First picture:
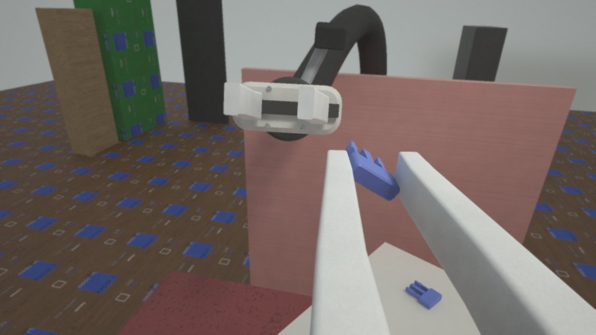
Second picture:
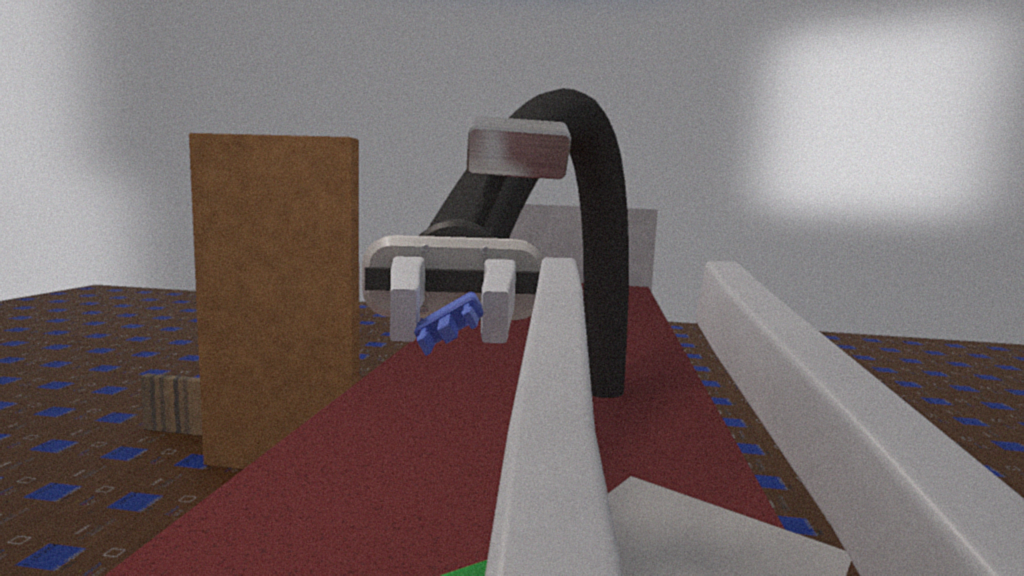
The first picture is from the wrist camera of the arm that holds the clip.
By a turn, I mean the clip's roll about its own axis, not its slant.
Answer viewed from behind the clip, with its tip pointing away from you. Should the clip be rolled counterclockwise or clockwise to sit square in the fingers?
counterclockwise
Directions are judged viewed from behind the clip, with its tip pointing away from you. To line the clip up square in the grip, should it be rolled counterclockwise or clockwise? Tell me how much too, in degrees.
32 deg counterclockwise
